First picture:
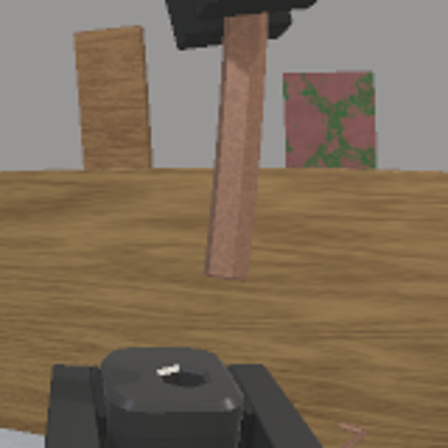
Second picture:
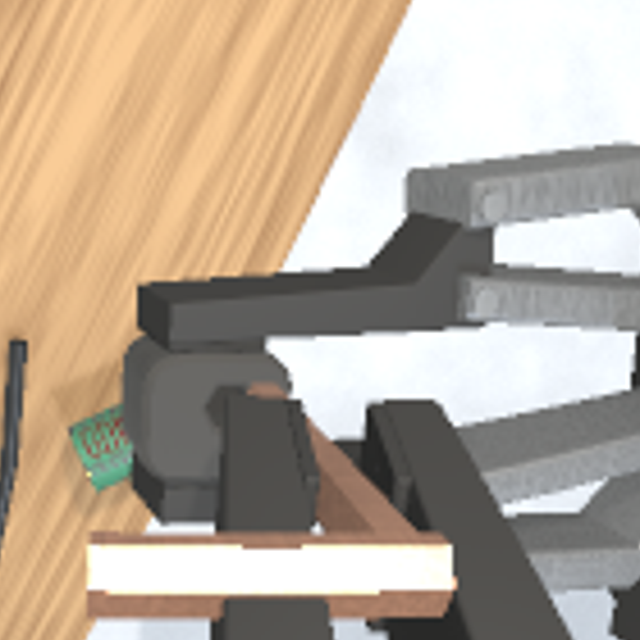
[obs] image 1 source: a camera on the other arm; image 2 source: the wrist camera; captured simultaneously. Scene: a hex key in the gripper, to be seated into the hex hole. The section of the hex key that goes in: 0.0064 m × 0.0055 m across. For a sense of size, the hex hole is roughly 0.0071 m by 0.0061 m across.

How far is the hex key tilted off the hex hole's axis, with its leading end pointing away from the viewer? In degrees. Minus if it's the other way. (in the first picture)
-10
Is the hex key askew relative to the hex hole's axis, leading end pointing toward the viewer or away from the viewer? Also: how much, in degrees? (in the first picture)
10° toward
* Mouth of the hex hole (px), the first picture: (184, 376)
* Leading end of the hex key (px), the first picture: (225, 278)
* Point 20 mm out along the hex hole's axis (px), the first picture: (194, 236)
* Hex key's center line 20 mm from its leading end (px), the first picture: (239, 132)
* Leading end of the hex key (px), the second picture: (263, 404)
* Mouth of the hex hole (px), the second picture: (230, 407)
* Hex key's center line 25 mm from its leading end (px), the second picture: (299, 449)
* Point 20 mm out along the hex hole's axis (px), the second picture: (274, 452)
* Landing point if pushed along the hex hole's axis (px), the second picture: (231, 376)
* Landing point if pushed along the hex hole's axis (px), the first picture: (216, 375)
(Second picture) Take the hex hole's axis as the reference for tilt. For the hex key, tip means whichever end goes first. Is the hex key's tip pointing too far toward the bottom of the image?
Yes
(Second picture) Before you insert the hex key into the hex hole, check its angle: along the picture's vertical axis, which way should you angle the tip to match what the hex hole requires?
Up
